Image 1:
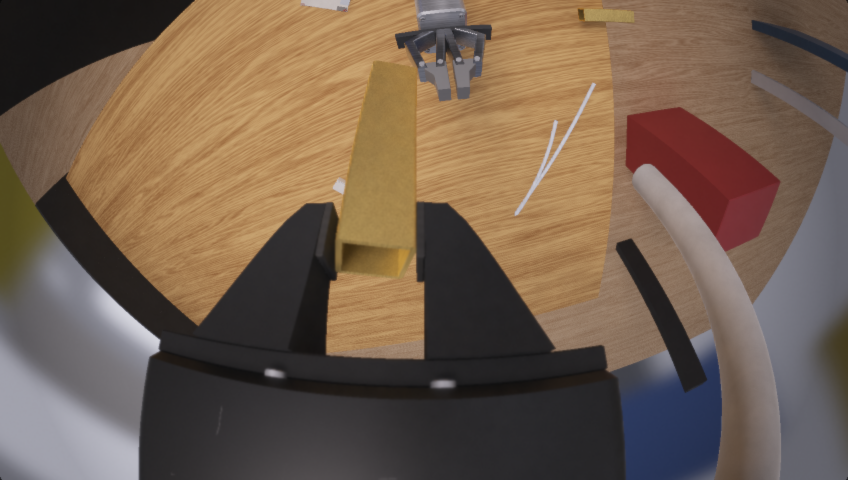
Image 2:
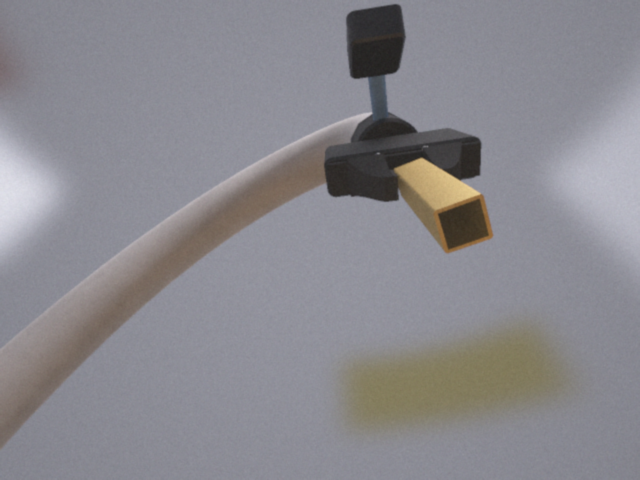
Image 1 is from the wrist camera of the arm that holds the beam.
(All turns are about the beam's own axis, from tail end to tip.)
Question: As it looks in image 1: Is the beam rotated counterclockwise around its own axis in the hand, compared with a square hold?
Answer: No
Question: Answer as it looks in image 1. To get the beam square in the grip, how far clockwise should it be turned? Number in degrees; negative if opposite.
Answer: -14
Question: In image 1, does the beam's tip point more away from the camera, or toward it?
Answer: Away
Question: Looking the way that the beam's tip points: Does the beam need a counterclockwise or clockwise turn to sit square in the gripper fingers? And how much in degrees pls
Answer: Counterclockwise, 14°
